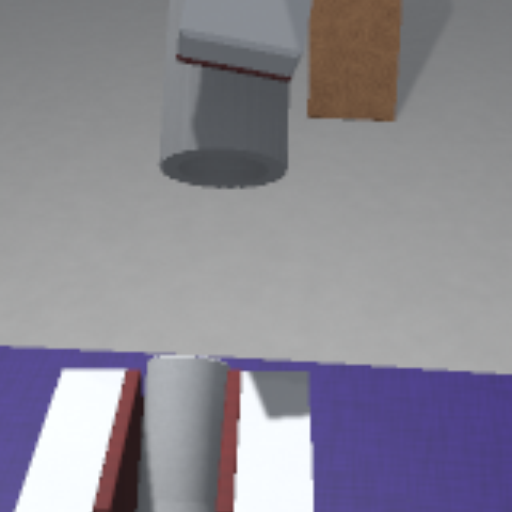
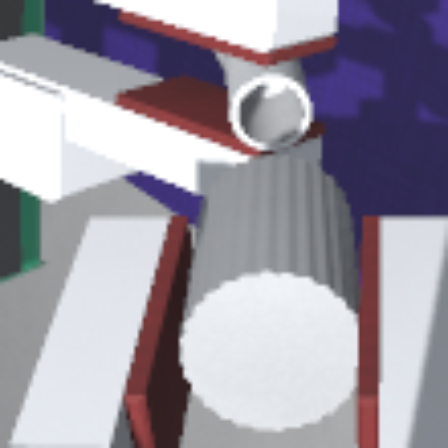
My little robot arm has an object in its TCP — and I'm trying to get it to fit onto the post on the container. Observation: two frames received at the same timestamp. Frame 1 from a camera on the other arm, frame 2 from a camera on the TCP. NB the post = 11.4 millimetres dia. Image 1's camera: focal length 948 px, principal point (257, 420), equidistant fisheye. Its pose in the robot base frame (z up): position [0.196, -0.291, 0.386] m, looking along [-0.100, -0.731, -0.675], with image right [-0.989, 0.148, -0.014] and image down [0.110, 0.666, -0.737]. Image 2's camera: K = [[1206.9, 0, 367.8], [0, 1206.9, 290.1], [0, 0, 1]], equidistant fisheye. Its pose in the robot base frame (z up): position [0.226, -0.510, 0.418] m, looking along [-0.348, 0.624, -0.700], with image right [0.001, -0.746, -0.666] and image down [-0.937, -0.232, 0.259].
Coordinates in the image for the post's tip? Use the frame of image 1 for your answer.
(189, 363)
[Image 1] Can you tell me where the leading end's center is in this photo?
(223, 169)
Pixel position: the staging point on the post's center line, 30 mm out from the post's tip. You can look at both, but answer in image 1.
(204, 160)
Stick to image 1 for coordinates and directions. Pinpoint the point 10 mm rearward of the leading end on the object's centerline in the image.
(225, 105)
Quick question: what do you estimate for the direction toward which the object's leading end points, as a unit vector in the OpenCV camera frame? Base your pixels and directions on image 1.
[-0.03, 1.00, -0.06]
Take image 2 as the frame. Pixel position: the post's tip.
(271, 114)
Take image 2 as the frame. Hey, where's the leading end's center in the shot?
(275, 225)
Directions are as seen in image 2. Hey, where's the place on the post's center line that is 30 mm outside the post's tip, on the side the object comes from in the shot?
(289, 211)
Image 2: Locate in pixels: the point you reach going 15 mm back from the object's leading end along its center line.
(273, 285)
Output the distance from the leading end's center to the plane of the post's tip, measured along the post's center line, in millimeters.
28.2
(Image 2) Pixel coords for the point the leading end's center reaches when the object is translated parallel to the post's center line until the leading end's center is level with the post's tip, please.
(259, 132)
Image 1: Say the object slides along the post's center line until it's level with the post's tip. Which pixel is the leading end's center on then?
(209, 362)
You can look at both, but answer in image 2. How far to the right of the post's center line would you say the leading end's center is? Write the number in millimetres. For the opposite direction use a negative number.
-2.0
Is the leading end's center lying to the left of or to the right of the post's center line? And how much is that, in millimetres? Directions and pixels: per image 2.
2.0 mm left
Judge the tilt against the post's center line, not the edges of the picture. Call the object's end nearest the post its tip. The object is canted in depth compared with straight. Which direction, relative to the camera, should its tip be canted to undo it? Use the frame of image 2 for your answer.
Toward the camera
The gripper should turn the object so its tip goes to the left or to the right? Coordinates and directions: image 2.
So the tip goes to the left.
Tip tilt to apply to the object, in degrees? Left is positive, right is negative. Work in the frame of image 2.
+4°
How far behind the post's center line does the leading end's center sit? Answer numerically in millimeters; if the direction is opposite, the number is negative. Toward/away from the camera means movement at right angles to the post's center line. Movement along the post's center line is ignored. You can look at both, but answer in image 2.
2.4
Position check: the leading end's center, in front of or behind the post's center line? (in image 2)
behind
